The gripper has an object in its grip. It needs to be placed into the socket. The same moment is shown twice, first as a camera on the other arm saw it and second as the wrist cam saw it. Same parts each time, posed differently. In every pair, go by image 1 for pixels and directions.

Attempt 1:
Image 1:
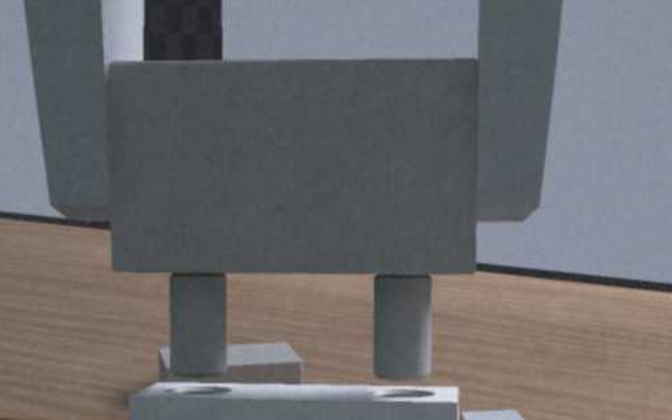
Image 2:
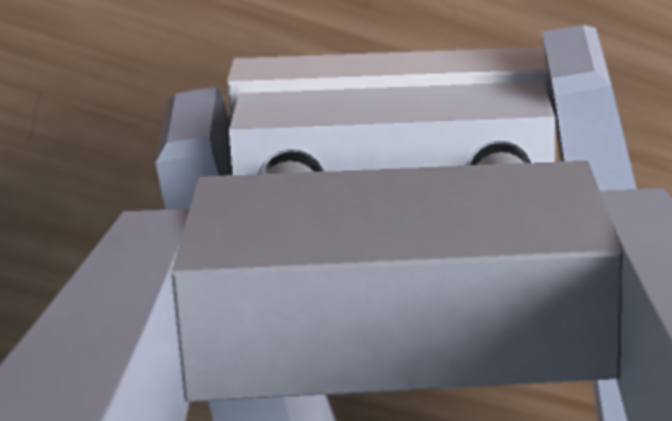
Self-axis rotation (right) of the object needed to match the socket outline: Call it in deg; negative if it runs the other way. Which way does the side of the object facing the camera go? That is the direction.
0

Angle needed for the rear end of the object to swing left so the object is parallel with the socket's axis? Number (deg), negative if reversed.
0

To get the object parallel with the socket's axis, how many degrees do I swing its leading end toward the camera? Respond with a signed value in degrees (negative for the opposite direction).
0

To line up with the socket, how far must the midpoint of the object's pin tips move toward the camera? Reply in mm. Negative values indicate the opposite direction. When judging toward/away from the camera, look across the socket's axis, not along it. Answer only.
0.0

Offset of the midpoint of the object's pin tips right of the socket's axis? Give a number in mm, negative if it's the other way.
0.0

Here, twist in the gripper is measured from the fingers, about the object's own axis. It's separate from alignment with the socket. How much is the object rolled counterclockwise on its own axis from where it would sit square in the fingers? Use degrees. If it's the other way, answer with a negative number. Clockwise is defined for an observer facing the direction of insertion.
0
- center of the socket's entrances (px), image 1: [299, 391]
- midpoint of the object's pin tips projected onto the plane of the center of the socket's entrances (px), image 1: [299, 391]
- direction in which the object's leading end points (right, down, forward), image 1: [0.00, 1.00, 0.09]

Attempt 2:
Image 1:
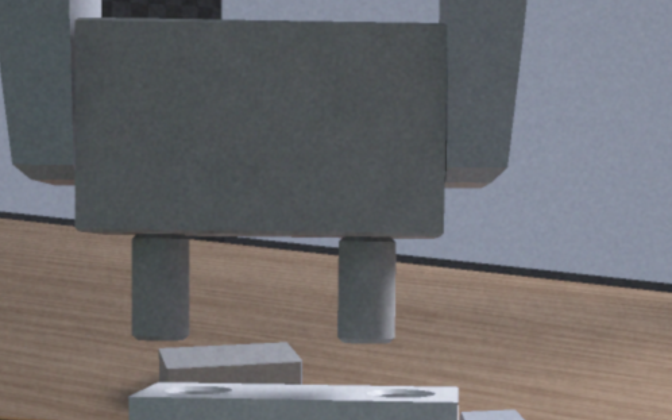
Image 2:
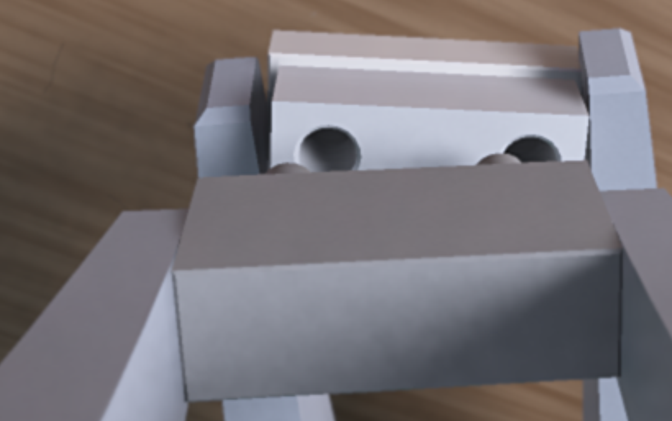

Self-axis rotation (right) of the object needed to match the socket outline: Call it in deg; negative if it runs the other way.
-5

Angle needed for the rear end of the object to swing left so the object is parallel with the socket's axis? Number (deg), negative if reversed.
1

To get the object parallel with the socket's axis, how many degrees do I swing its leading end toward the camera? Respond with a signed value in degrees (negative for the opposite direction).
-1

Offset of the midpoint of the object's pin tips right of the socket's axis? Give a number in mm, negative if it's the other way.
-4.5

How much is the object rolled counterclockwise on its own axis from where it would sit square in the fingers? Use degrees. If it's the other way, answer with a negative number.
0
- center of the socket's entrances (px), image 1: [299, 391]
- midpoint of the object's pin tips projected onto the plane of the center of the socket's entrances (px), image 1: [263, 391]
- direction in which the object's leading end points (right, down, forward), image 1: [-0.01, 1.00, 0.06]
